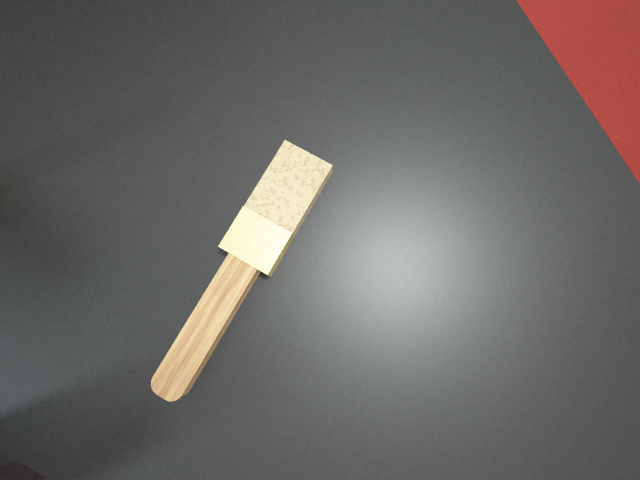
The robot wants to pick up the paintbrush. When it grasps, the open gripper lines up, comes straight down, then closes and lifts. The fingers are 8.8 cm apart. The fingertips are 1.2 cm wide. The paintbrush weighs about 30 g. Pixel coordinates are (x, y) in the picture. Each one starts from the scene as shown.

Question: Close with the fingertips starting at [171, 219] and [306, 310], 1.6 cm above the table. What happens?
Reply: The fingers miss it, and close on air.

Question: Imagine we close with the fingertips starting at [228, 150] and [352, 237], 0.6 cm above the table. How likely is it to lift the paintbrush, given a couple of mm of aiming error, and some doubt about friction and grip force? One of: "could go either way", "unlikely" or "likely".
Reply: likely

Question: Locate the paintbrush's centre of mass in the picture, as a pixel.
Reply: [247, 257]

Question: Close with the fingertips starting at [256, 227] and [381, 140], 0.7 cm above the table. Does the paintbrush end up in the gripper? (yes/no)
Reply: no

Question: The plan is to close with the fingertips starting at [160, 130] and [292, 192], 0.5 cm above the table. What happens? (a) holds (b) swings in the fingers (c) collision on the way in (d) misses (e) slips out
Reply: c

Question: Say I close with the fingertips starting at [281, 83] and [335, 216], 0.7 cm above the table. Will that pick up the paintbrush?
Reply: No
